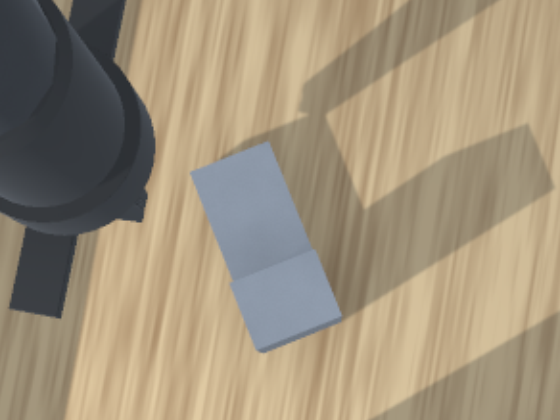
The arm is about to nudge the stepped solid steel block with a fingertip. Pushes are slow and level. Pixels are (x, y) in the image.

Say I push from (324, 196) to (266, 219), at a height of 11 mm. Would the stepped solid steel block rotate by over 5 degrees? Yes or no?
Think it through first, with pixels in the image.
In the image, it goes mostly left.
The center of mass is at (275, 273).
The push's line passes above the center of mass.
Pushing left, above the center of mass, turns it counterclockwise.
Answer: Yes
